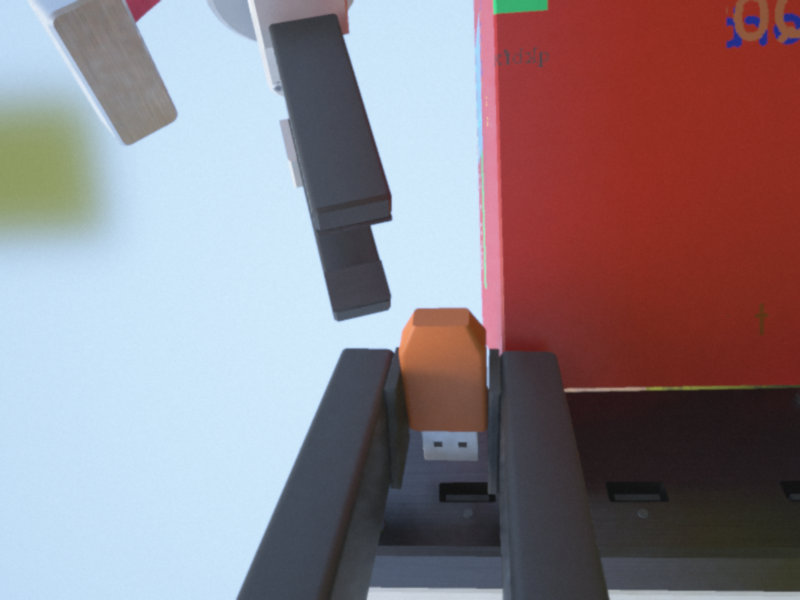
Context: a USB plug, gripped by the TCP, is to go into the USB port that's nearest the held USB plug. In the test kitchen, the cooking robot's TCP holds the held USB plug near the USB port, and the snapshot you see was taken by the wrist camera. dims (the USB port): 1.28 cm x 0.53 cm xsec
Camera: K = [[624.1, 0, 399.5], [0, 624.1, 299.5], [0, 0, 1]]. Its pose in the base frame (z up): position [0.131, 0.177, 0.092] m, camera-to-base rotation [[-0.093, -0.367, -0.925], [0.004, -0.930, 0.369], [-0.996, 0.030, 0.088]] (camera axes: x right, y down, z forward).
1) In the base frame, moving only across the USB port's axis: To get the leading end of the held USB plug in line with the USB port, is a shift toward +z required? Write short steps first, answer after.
Move to the right ≈ 3.1 mm, along [0.00, 0.00, -1.00]
Move away from the viewer ≈ -4.7 mm, along [-0.48, 0.88, 0.00]
z: 3.1 × -1.0 + -4.7 × 0.0 = -3.1 mm
Answer: No
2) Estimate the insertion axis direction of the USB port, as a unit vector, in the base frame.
[-0.88, -0.48, 0.00]
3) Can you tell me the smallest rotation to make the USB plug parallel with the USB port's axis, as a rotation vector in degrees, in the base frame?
[-1, 1, -1]
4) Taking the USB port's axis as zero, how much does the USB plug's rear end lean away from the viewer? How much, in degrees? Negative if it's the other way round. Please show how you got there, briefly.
If it were straight, the USB plug would be seen about 37° from end-on
It's seen about 38° from end-on
Its rear end leans 38 - 37 = 1° away from the viewer, so its tip points toward the viewer
Answer: 1
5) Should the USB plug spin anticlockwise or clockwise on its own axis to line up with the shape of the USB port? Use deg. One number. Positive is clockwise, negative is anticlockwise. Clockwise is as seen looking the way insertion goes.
-3
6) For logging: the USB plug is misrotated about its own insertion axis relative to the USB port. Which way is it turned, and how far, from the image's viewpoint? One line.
clockwise 3 degrees
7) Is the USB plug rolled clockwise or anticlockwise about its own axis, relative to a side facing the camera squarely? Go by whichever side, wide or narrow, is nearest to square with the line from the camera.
Clockwise
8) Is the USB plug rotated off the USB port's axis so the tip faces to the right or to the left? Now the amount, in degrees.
Right, 1°
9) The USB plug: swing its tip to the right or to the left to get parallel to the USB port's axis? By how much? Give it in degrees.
Left, 1°
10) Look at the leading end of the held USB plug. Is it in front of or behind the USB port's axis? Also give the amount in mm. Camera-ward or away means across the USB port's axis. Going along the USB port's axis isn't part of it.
Behind, 4.7 mm
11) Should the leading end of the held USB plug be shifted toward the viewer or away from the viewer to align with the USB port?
Toward
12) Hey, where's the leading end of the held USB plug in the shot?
[452, 452]
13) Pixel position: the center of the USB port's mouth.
[467, 492]
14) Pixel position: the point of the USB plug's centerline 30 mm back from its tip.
[444, 355]
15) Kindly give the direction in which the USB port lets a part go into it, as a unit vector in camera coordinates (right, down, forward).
[0.08, 0.77, 0.63]
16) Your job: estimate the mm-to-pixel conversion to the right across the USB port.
4.4
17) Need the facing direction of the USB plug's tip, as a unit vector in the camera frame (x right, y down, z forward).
[0.10, 0.78, 0.61]
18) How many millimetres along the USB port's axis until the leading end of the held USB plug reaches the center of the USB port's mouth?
8.2 mm
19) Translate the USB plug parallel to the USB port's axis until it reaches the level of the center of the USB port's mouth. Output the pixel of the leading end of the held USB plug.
[453, 474]
